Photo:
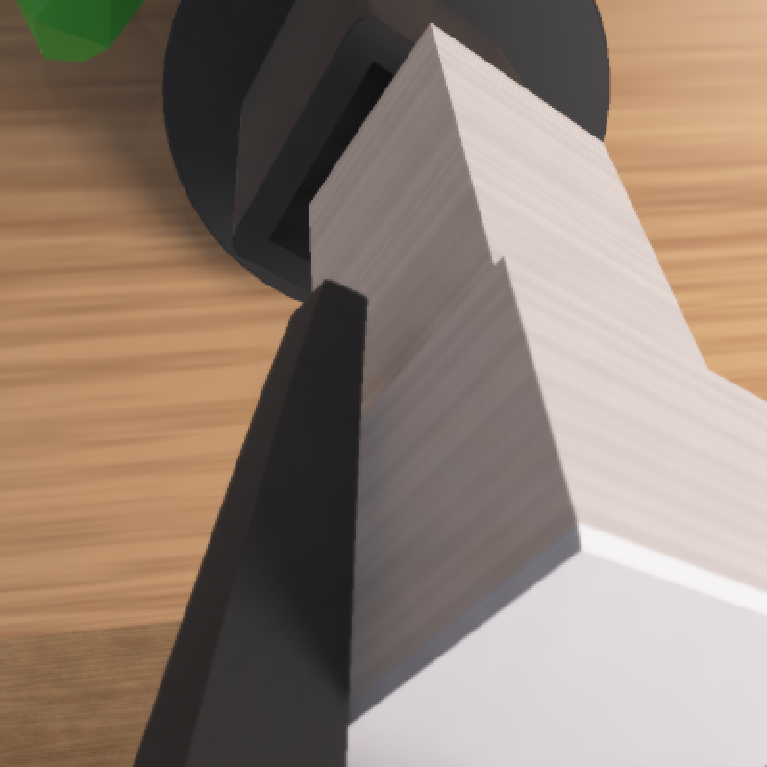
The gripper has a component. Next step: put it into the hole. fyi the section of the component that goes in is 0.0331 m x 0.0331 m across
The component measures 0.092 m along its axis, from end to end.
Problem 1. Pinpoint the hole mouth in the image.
[405, 207]

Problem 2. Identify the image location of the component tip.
[454, 174]

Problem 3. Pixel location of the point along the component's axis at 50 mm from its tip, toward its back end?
[509, 403]

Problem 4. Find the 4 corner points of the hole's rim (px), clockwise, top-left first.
[373, 61], [542, 174], [430, 324], [268, 239]

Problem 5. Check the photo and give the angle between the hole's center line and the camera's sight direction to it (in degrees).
25 degrees

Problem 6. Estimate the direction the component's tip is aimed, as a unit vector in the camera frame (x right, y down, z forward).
[-0.11, -0.76, 0.64]

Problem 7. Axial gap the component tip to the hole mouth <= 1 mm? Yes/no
No

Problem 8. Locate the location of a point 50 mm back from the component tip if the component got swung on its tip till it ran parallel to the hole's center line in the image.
[526, 350]

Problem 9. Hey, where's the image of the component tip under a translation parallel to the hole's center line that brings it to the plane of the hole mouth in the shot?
[441, 142]

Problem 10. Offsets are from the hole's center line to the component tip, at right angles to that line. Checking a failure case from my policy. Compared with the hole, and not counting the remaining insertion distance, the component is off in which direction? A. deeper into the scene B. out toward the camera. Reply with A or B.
B

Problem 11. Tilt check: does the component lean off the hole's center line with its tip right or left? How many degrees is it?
Right, 4 degrees

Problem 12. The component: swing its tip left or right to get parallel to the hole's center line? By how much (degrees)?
Left, 4 degrees

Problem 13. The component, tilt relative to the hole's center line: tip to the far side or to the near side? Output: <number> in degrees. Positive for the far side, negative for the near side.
-8

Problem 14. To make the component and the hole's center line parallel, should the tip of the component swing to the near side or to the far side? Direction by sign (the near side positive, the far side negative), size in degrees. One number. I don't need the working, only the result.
-8

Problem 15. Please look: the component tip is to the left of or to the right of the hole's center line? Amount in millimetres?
Right, 9.5 mm

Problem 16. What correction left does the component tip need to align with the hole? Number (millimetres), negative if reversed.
9.5

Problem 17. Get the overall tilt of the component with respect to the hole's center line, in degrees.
9 degrees
